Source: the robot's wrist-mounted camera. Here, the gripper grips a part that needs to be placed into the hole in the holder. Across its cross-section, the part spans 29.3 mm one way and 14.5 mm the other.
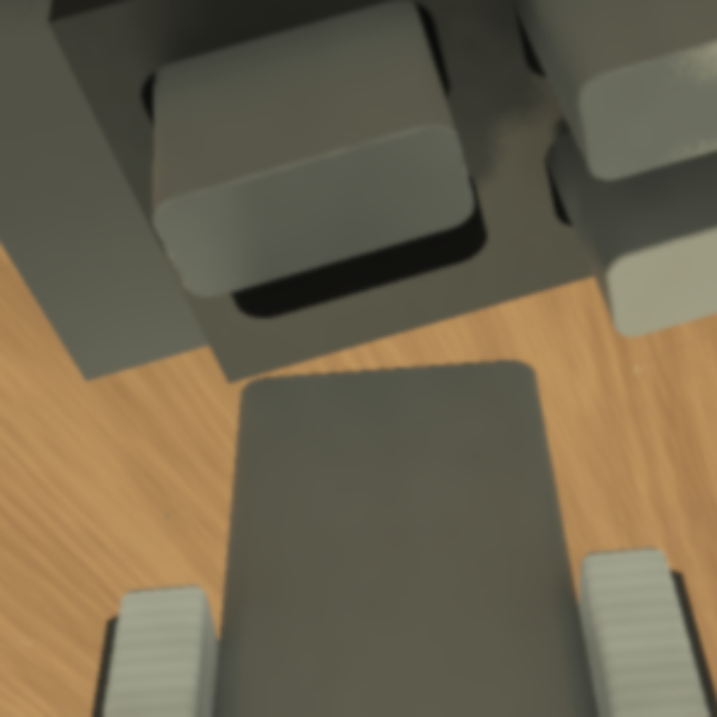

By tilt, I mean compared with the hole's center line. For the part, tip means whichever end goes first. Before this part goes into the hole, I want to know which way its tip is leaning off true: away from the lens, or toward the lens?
Away from the lens
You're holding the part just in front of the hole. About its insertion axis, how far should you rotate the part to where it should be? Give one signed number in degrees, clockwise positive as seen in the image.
-9°
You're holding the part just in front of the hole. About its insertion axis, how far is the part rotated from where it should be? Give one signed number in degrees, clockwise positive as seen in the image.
+9°
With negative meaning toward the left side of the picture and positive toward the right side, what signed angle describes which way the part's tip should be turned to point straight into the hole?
-7°
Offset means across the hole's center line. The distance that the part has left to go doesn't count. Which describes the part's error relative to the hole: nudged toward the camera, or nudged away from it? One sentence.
It's nudged toward the camera.
